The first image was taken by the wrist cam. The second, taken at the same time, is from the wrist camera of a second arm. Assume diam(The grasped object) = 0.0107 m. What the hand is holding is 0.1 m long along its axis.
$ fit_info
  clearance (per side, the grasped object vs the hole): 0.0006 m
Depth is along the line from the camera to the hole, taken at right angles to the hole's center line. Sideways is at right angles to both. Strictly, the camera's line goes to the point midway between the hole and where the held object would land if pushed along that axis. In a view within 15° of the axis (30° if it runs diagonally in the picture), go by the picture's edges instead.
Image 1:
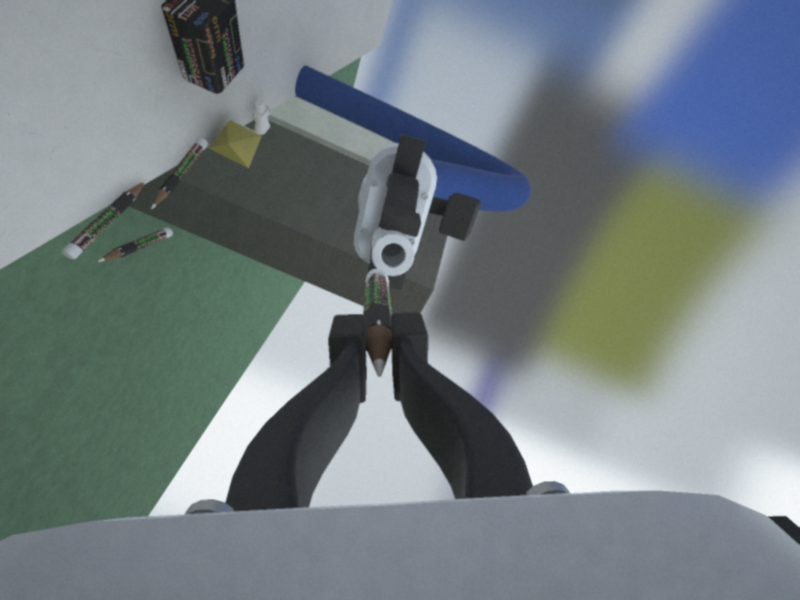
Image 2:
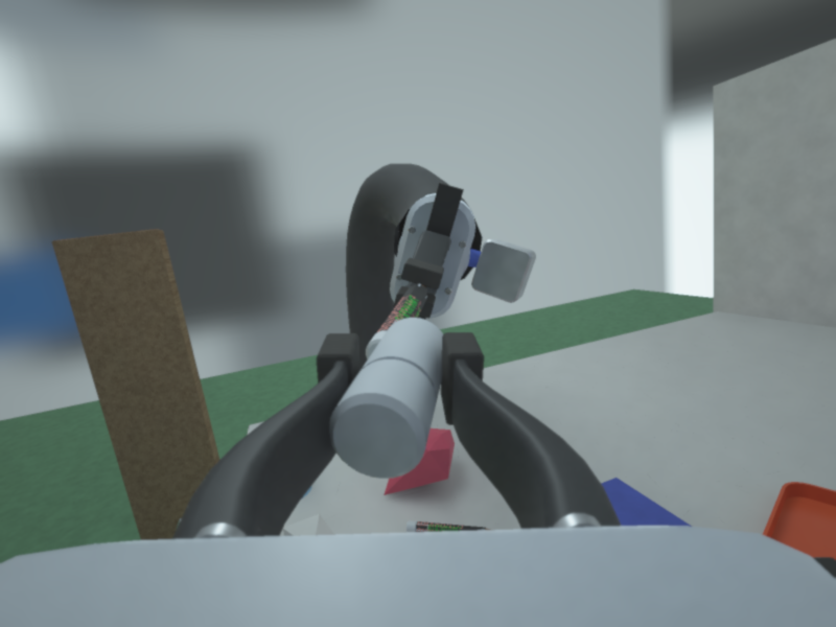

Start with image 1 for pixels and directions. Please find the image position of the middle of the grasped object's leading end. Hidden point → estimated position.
[377, 279]

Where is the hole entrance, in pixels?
[393, 255]

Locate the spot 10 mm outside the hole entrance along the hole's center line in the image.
[394, 258]

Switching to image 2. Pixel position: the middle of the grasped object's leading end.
[380, 354]

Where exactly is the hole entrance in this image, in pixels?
[415, 348]

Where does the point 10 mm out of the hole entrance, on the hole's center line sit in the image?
[420, 336]

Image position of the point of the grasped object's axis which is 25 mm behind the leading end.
[396, 328]

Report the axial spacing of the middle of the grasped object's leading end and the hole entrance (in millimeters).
4.3

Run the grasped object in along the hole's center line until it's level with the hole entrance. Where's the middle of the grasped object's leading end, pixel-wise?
[376, 360]

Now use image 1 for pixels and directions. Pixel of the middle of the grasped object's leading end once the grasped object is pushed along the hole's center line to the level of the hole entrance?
[376, 277]

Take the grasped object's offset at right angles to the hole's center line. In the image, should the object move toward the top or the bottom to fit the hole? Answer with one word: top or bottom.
top

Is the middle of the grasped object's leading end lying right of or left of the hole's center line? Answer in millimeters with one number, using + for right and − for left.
-8.1

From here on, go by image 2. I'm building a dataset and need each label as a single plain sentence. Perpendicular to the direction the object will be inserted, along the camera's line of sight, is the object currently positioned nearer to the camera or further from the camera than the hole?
It is positioned further from the camera.

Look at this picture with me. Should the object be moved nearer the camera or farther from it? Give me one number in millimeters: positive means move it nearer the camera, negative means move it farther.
+10.1 mm
